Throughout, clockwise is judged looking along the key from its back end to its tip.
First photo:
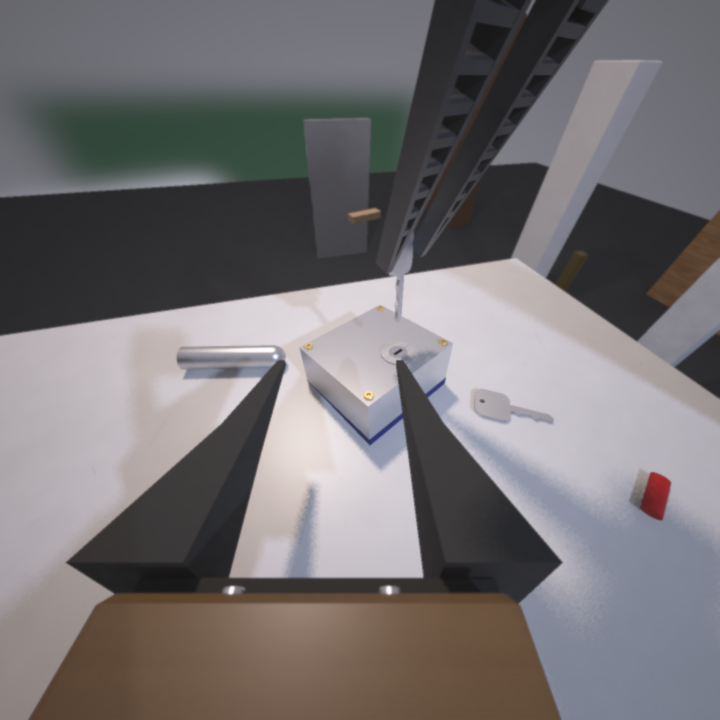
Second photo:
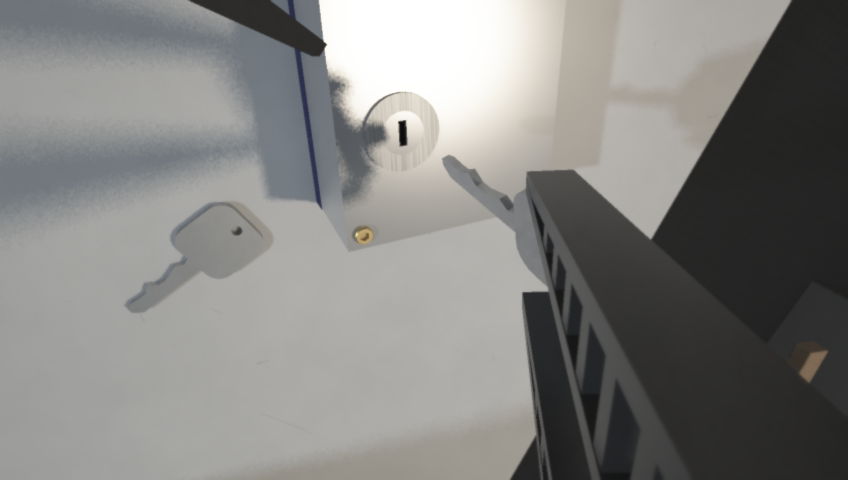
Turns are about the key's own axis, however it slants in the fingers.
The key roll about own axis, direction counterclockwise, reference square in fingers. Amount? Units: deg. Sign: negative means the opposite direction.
14.2
